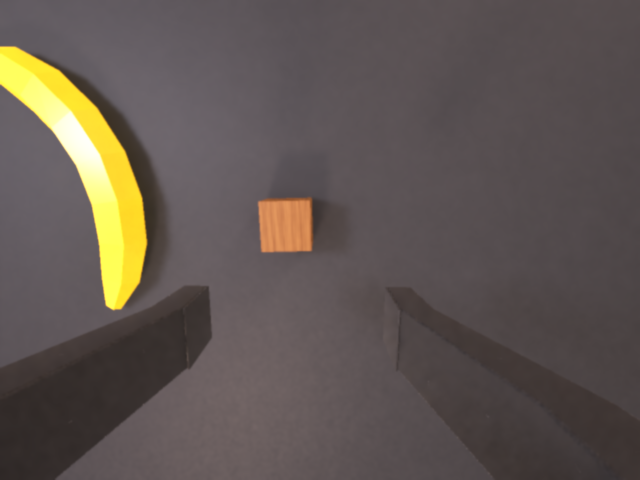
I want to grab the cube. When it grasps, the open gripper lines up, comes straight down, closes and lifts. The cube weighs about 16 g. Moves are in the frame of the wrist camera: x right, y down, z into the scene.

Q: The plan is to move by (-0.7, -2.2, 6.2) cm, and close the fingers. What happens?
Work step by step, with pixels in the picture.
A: Open fingertips: (234, 252) and (352, 253)
Their height above the table: 2.4 cm
Way in: clear.
The fingers overlap it by 0.6 cm from their tips.
Width at the pads: 3.0 cm
Once gripped, the pads press on it head-on.
Weight: about 16 g
Center of mass: (288, 223), 1.2 cm horizontally from the middle of where it's gripped
The pads can hold that.
Answer: It's held firmly, and lifts cleanly.
